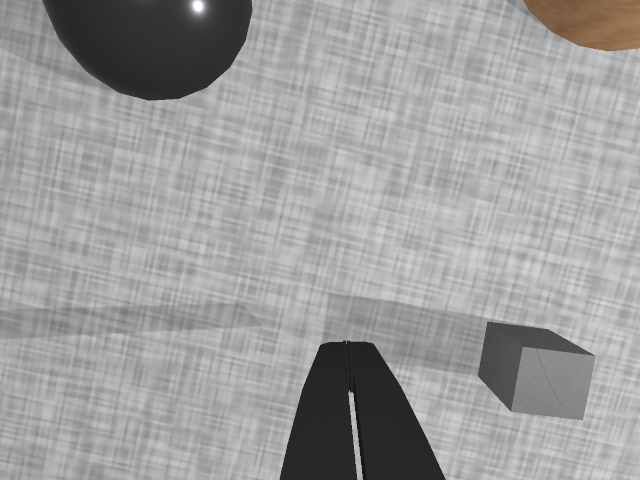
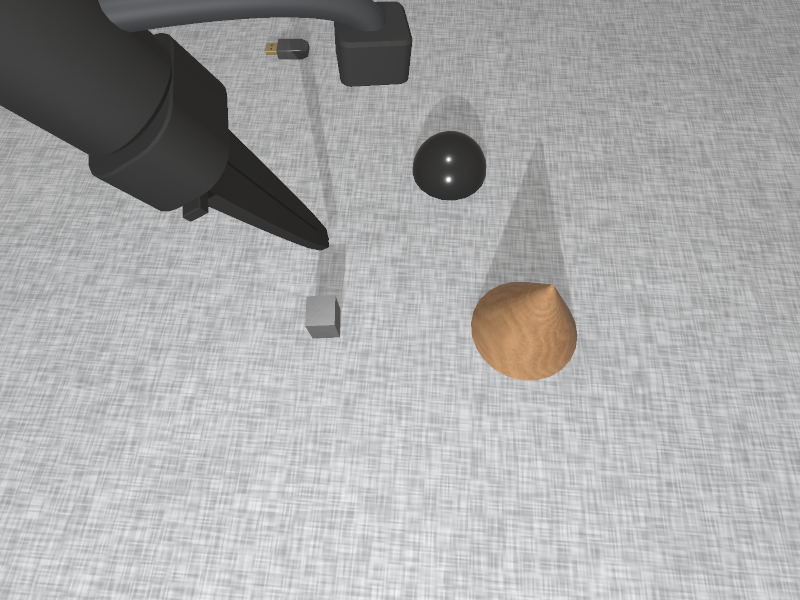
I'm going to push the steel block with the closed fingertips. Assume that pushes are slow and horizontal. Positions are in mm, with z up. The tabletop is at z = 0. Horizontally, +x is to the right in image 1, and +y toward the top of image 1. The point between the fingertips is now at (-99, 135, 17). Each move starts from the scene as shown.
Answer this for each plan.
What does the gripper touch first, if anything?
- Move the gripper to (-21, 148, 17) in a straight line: The steel block
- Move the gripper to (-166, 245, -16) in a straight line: The table
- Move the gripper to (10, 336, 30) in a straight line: The cone
